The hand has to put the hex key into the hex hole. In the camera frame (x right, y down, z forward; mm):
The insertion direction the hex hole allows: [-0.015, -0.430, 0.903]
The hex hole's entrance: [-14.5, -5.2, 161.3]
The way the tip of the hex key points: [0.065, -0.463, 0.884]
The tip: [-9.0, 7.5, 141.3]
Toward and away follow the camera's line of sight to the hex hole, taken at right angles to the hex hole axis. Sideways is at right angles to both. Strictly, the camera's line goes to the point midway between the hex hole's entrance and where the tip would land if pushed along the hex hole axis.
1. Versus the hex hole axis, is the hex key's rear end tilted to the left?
yes
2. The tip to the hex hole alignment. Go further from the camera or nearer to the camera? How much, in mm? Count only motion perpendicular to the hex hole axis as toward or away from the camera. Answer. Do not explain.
2 mm nearer
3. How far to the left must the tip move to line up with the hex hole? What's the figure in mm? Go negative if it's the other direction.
+6
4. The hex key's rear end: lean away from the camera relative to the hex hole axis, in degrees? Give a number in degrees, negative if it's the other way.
+2.8
